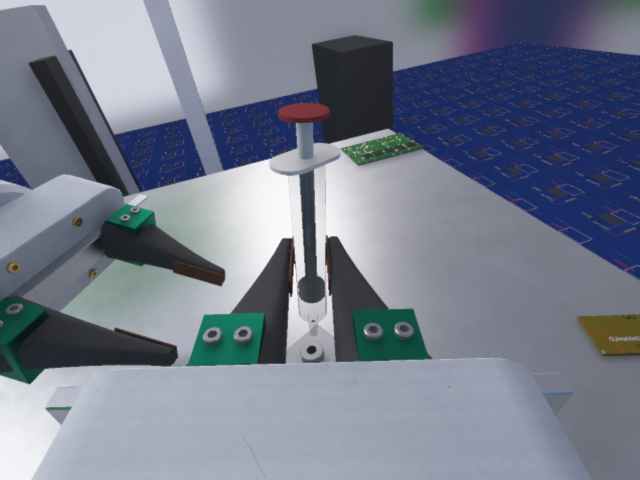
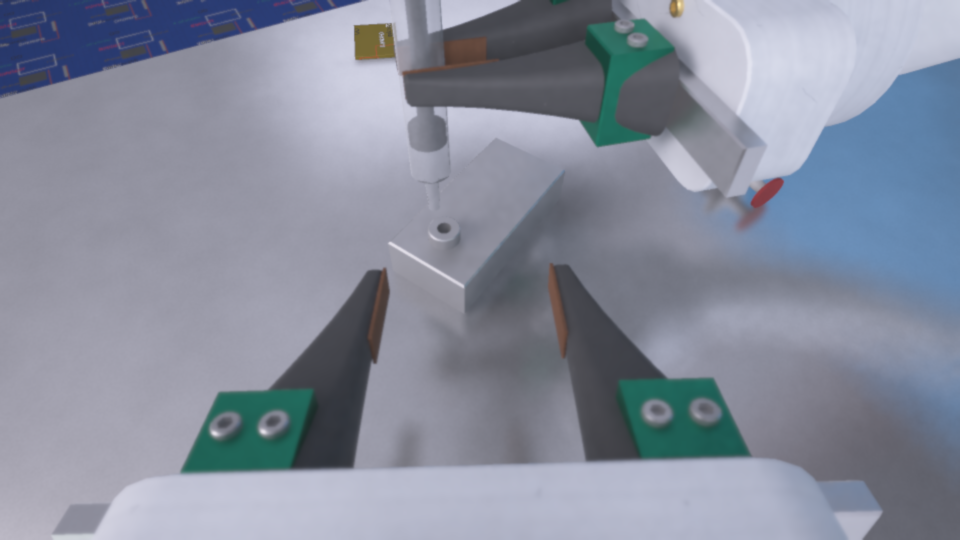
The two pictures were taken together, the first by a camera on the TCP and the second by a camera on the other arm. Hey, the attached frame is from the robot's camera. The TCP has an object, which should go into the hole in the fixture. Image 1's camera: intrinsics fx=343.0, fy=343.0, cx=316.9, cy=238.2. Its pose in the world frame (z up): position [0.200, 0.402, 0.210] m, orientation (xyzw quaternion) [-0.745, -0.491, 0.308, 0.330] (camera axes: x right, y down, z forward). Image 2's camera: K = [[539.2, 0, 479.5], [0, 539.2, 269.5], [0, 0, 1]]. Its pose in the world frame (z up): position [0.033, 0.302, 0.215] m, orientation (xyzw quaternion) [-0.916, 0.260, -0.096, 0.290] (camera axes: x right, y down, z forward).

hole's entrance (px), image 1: [311, 349]
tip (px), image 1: [313, 333]
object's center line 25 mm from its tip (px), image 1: [312, 297]
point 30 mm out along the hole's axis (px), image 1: [301, 309]
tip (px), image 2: [434, 207]
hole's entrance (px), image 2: [444, 228]
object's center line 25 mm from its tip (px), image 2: [428, 148]
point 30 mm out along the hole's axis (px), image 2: [441, 167]
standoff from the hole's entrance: 9.3 mm
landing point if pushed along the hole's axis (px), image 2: [435, 224]
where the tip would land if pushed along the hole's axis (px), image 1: [316, 344]
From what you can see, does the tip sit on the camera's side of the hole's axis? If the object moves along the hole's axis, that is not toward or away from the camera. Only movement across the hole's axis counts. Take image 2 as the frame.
no
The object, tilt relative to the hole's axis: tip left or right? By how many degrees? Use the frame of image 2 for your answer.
1° right
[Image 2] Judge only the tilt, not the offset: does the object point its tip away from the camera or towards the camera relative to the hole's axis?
towards
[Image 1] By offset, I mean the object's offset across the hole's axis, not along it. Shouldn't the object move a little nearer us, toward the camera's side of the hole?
Yes
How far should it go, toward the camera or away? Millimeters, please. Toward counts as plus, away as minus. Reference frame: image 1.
+2.2 mm
